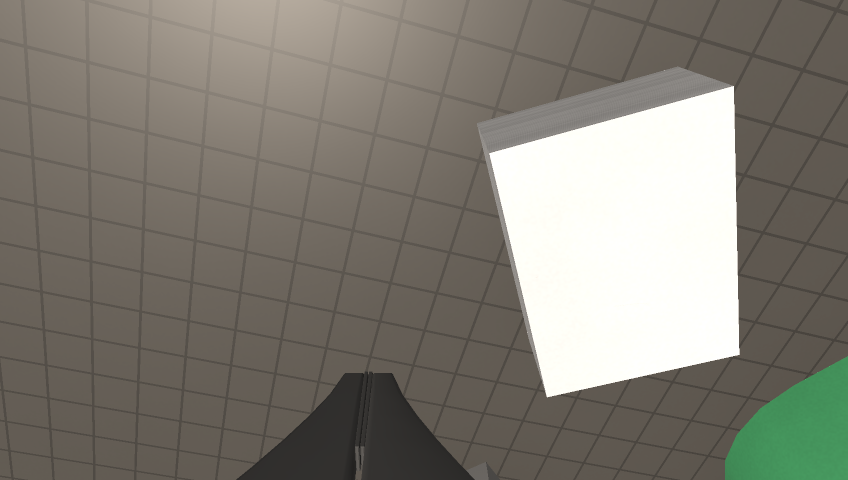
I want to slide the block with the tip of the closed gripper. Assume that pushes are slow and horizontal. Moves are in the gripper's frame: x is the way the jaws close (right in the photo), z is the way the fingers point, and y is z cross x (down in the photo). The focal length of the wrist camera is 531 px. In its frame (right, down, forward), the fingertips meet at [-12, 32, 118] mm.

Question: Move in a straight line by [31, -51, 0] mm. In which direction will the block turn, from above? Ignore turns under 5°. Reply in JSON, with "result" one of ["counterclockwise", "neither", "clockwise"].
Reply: {"result": "clockwise"}

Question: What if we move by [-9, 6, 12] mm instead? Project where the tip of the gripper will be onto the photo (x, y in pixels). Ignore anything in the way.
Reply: [337, 369]

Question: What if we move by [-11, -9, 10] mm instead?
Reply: [321, 323]

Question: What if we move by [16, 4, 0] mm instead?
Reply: [440, 394]
